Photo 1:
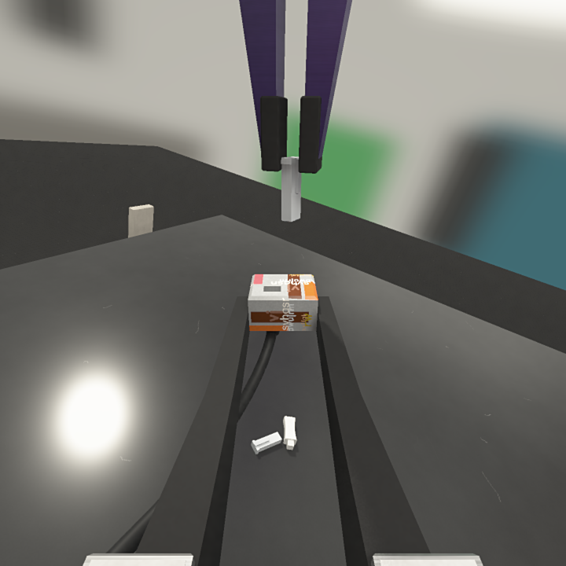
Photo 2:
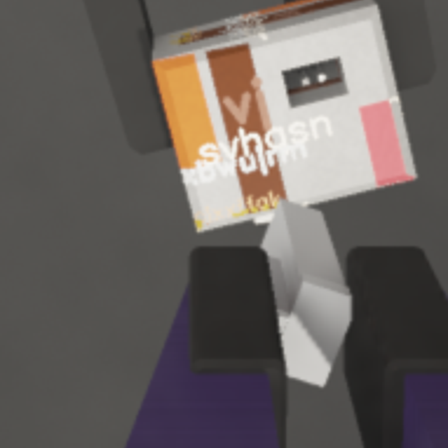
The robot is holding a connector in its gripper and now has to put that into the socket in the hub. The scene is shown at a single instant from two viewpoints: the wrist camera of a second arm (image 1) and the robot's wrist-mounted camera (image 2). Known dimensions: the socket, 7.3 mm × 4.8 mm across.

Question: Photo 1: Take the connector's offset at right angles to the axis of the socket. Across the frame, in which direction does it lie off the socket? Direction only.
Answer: right
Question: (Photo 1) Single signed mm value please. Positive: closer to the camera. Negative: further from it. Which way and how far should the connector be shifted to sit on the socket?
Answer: 7.9
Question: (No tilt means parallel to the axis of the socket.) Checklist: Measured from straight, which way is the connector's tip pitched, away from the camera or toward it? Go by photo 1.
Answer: The tip is pitched 1.6° toward the camera.
